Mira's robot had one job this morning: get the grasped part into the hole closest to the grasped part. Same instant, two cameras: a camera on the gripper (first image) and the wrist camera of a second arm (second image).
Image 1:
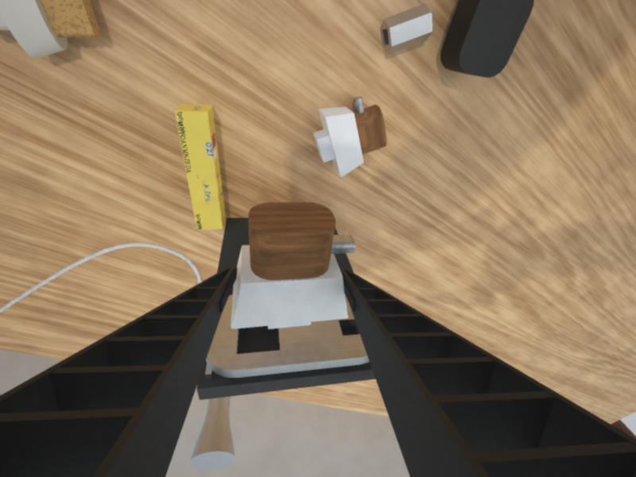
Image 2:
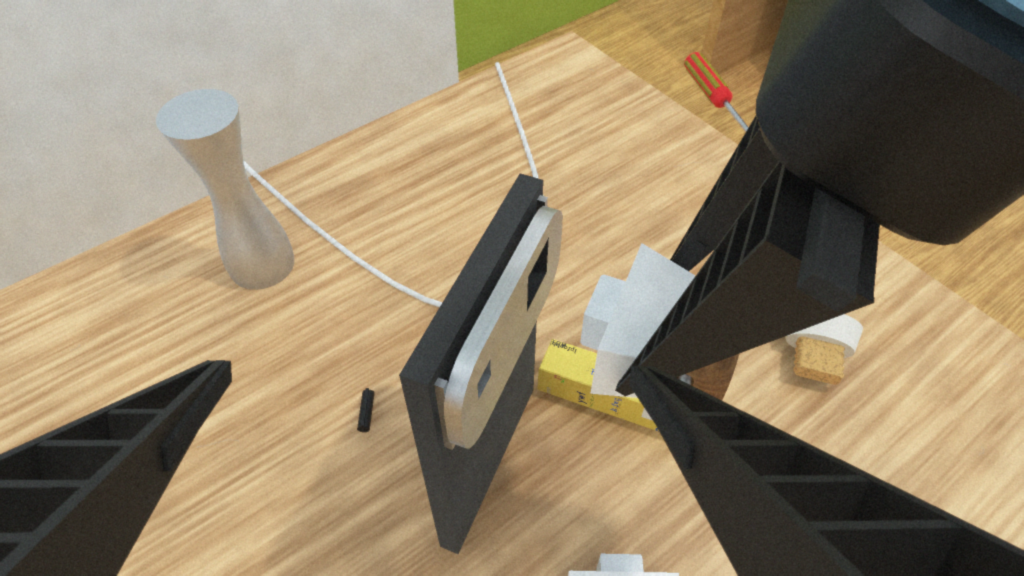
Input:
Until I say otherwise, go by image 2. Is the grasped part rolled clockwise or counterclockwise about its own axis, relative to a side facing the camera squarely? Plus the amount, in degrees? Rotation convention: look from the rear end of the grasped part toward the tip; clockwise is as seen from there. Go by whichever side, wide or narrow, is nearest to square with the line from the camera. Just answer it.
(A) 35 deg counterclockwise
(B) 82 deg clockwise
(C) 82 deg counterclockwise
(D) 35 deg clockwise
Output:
D

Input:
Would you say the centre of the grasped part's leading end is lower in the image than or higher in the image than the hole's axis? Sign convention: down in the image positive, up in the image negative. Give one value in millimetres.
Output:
6.4

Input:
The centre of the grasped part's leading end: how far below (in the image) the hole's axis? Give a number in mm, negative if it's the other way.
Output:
6.4

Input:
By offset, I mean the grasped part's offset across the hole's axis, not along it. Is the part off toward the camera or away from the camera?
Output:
toward the camera

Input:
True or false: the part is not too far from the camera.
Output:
True

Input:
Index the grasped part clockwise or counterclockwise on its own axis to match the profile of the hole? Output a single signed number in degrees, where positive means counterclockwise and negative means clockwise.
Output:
-1

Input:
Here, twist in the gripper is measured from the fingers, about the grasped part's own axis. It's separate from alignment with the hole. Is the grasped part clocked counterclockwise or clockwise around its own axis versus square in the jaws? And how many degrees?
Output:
counterclockwise, 6 deg
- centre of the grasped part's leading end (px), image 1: (287, 311)
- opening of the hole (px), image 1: (258, 334)
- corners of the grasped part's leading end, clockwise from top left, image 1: (267, 299), (303, 296), (309, 325), (269, 328)
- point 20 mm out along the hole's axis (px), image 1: (257, 309)
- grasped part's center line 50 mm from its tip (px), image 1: (292, 224)
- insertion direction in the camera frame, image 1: [-0.09, 0.83, 0.55]
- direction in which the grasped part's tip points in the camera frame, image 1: [-0.10, 0.83, 0.55]
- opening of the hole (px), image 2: (537, 274)
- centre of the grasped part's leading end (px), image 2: (590, 309)
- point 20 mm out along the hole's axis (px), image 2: (585, 290)
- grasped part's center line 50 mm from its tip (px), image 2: (724, 353)
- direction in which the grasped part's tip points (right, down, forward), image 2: [-0.92, -0.31, 0.24]
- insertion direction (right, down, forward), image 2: [-0.92, -0.30, 0.24]
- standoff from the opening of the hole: 26.3 mm
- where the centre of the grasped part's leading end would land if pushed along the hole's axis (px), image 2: (524, 287)
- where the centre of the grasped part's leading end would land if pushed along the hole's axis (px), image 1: (285, 345)

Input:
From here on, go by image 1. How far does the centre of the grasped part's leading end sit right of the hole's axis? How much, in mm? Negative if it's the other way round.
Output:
14.7

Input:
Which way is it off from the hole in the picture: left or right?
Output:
Right
